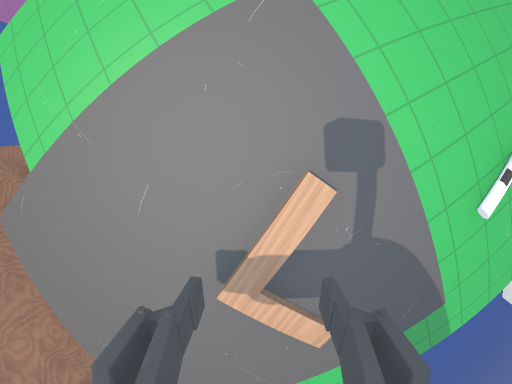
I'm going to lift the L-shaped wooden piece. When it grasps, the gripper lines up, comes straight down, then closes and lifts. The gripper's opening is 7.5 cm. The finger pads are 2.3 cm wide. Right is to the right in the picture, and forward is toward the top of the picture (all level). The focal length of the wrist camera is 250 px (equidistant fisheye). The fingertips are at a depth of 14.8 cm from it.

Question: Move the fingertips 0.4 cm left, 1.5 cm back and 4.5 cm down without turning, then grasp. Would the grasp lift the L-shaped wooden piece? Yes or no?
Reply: Yes

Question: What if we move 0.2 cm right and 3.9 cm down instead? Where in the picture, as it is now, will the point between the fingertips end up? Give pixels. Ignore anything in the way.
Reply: (265, 265)

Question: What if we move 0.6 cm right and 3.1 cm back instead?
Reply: (270, 329)

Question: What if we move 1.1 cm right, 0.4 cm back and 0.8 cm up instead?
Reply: (280, 307)

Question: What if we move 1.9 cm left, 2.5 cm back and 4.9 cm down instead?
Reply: (239, 285)
